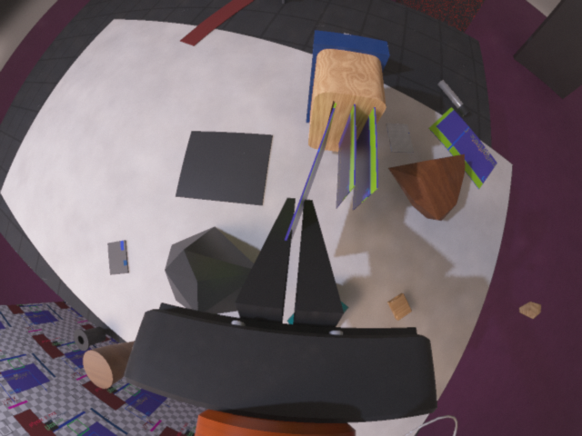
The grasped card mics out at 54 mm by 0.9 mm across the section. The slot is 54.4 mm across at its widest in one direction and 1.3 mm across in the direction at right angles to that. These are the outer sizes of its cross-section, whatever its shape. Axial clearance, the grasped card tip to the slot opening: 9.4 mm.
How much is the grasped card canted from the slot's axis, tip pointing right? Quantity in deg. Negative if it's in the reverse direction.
14
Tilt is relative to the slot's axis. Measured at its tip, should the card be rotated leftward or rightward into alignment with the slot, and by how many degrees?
Leftward, 14°
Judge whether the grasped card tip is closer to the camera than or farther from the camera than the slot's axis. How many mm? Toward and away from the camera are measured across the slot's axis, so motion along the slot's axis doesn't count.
Closer, 10.6 mm
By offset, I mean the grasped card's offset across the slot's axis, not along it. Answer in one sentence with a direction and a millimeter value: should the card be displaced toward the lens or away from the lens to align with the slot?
It should be displaced 10.6 mm away from the lens.
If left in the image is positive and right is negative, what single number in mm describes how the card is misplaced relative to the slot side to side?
-1.1 mm
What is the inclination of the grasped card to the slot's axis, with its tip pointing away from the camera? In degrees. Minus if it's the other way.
2
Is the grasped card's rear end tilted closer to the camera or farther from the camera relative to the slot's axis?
Closer
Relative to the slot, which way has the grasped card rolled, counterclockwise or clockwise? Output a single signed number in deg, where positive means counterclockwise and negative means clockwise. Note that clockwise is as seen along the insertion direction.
1
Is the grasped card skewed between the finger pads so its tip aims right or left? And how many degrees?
Right, 14°
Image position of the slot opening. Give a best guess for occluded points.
(328, 124)
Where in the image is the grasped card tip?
(329, 128)
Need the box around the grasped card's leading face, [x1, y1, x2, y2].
[324, 104, 336, 146]
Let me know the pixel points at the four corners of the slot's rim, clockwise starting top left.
(332, 101), (335, 102), (324, 142), (322, 141)
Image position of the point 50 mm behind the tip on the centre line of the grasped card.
(303, 200)
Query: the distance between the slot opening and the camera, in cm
17.7 cm
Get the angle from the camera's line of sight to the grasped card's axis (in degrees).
58°
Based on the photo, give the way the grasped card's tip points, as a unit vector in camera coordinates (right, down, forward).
[0.34, -0.92, 0.21]
